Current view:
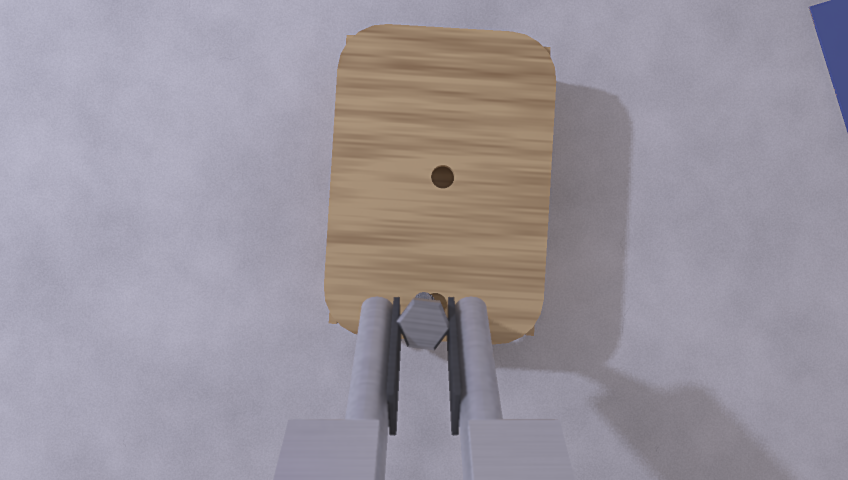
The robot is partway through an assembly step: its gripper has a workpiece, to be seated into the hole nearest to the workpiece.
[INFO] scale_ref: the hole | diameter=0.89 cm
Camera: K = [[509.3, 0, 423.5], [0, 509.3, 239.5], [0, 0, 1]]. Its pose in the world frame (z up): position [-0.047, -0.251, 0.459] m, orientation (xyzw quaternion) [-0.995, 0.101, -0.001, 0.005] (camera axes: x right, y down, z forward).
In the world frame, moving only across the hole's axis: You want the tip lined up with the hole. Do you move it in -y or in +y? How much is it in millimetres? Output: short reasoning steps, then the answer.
Move right ≈ 4.2 mm, along [0.98, -0.20, 0.00]
Move down in the image ≈ 1.5 mm, along [-0.20, -0.98, 0.00]
y: 4.2 × -0.2 + 1.5 × -0.98 = -2.3 mm
So: -y, 2.3 mm
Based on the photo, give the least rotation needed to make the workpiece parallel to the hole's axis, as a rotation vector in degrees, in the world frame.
[0, 0, 0]
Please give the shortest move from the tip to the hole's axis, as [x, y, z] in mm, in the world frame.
[3.8, -2.3, 0.0]
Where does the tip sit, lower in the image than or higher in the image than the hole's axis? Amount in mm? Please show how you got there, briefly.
Tip at (424, 302), hole at (435, 304)
Gap along the axis ≈ 5.9 mm
Pushed straight in, it lands at (424, 300)
Its miss has a component of 4.0 px up in the image
Scale that way ≈ 2.67 px/mm
Offset = 4.0 / 2.67 = 1.5 mm
So: Higher, 1.5 mm
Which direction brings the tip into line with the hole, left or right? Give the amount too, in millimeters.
Right, 4.2 mm
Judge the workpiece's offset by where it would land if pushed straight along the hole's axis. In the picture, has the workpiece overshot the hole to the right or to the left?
It has overshot to the left.
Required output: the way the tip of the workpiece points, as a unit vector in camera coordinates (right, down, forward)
[0.00, 0.01, 1.00]
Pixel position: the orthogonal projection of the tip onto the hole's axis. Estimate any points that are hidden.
(435, 306)
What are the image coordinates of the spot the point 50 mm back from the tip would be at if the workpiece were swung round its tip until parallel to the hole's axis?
(424, 323)
